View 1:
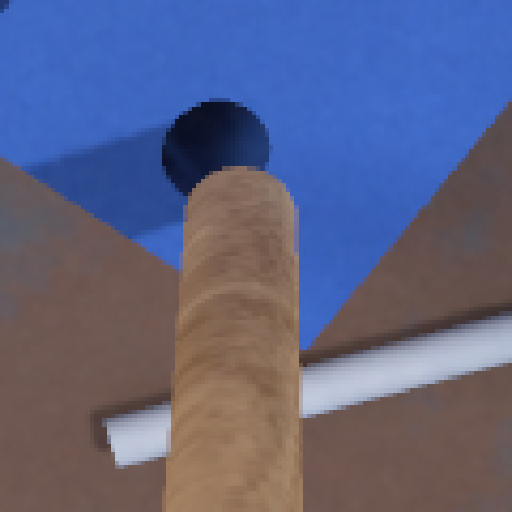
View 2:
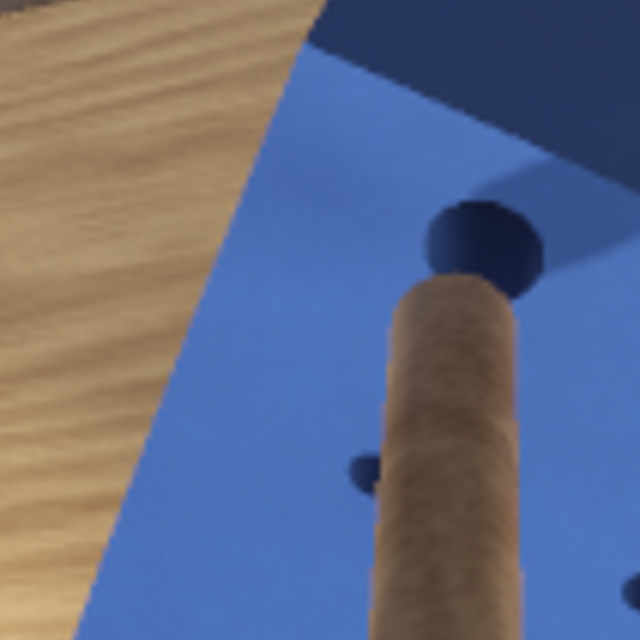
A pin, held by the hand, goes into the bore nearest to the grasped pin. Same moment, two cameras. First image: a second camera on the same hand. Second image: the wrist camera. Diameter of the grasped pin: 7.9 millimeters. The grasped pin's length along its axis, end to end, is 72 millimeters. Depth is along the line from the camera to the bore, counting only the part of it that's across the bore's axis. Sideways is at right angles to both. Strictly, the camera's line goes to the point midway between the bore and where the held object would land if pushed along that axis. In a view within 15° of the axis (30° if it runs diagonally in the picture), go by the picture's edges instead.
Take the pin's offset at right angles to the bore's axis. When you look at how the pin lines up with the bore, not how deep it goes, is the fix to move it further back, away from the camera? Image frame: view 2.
Yes
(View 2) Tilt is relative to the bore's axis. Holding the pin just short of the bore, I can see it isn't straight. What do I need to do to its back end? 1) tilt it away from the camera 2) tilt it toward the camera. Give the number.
1
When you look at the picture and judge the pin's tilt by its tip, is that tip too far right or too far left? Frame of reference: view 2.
The tip is too far left.
